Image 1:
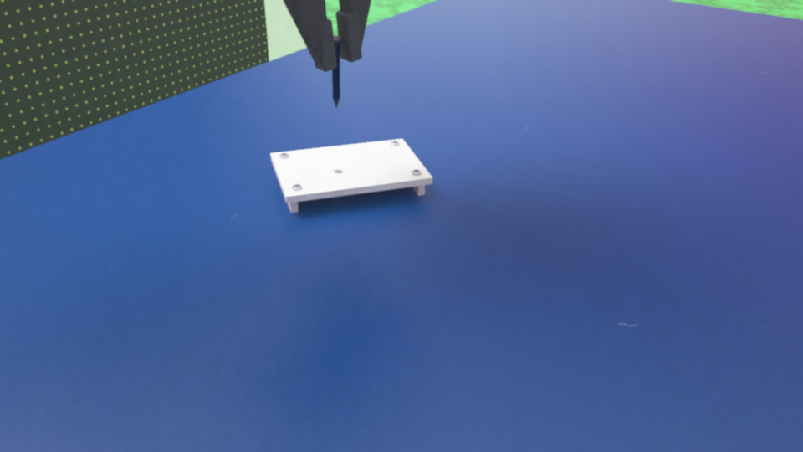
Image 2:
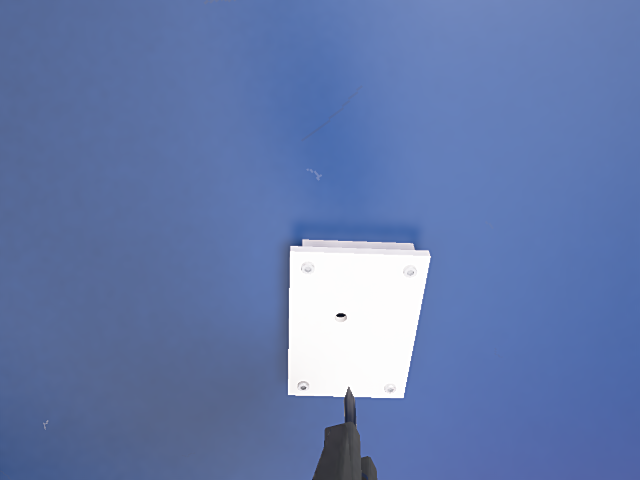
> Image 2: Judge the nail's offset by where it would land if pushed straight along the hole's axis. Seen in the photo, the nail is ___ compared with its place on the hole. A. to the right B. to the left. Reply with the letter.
A
